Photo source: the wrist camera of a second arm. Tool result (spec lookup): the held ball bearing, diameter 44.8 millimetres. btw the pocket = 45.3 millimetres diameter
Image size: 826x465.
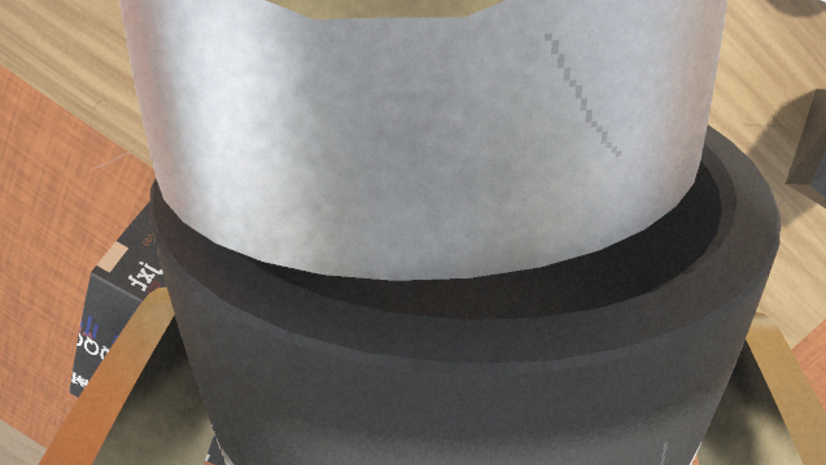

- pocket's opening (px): (467, 145)
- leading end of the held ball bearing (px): (426, 113)
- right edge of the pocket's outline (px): (707, 155)
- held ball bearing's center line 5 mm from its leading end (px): (425, 56)
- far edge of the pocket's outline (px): (464, 70)
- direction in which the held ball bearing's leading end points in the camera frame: [-0.01, 0.85, 0.53]
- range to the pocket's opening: 5.5 cm
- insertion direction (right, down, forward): [-0.04, 0.86, 0.51]
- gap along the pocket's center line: 3.6 mm
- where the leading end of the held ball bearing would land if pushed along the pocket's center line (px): (426, 152)
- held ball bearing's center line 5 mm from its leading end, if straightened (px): (427, 55)
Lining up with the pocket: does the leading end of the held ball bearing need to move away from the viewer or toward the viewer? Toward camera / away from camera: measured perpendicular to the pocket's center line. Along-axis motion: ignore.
away
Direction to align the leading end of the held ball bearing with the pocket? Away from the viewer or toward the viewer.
away
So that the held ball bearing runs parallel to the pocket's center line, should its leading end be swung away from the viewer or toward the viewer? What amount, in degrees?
toward, 2 degrees
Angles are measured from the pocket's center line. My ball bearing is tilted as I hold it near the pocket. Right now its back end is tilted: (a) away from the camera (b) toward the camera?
b
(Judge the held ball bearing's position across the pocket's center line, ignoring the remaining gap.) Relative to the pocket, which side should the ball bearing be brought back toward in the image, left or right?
Right
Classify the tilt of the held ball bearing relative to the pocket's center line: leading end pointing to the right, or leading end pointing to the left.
right
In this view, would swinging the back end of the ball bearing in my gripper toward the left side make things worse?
Yes
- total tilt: 3 degrees
